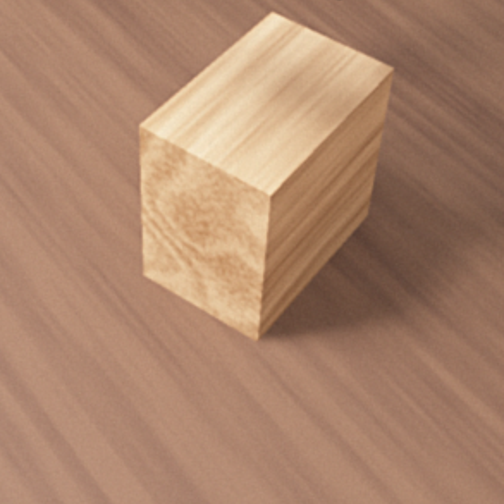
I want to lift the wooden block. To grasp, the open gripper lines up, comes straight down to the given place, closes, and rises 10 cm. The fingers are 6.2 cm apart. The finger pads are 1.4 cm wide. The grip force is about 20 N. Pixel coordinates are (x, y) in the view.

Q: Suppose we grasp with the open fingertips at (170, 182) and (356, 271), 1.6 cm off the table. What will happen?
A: It's held firmly, and lifts cleanly.
